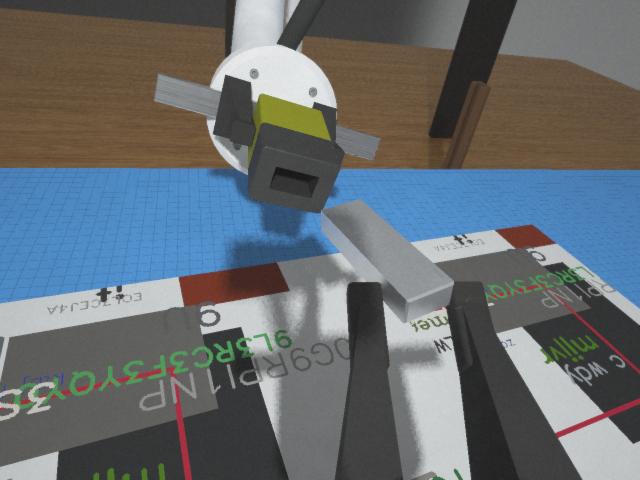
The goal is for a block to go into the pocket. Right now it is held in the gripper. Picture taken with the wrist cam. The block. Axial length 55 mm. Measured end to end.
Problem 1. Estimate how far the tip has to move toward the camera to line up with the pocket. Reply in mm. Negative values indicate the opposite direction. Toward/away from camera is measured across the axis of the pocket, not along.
10.3
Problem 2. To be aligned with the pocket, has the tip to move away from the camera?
No
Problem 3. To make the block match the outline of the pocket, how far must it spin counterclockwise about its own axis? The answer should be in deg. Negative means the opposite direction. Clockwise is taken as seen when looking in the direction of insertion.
-20
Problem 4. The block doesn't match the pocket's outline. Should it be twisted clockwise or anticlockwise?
clockwise
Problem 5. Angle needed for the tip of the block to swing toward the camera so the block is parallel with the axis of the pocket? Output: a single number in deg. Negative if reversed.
0
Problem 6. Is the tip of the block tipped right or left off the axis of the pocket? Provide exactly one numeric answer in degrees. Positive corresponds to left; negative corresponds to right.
19
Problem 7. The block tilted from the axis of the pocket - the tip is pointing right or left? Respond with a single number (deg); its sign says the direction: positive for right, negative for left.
-19
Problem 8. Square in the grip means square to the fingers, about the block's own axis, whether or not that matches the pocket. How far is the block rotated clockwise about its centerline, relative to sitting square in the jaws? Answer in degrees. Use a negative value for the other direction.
-2
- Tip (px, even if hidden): (339, 214)
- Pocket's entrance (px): (294, 182)
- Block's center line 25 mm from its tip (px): (374, 248)
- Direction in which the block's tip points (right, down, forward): [-0.44, -0.52, 0.73]
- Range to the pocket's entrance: 16.9 cm
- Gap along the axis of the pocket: 13.0 mm
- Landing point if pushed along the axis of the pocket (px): (334, 195)
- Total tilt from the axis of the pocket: 19 degrees
